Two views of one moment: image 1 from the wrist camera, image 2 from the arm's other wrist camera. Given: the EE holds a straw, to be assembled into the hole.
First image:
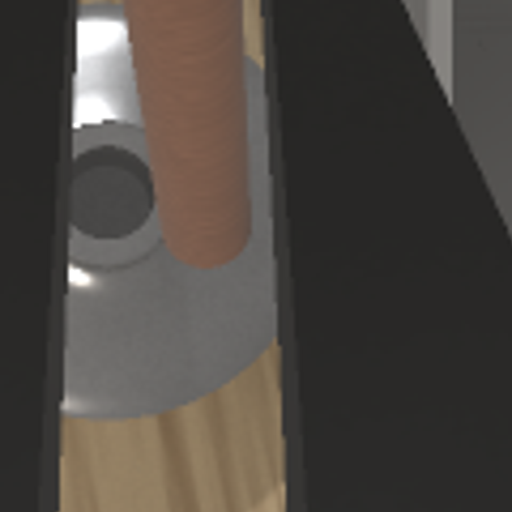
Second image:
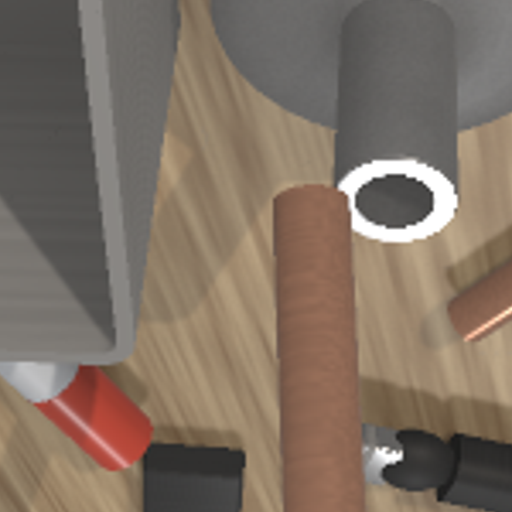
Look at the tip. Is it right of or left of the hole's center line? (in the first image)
Right

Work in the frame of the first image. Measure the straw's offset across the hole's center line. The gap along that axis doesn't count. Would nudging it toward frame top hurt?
No

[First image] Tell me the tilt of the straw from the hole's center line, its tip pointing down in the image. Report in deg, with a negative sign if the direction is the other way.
15

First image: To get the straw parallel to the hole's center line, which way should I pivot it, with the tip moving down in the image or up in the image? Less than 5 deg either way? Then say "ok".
Up

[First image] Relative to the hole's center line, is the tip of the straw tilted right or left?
Right
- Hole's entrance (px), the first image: (107, 192)
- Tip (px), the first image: (206, 225)
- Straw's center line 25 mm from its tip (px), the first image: (197, 144)
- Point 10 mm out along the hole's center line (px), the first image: (107, 186)
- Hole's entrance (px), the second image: (395, 201)
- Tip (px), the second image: (311, 202)
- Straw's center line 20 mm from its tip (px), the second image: (317, 355)
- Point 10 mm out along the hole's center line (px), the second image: (394, 262)
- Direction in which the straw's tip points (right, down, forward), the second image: [-0.04, -0.96, 0.26]
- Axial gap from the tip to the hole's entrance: 4.0 mm
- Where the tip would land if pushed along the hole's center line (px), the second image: (312, 178)
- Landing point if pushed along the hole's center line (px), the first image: (204, 227)
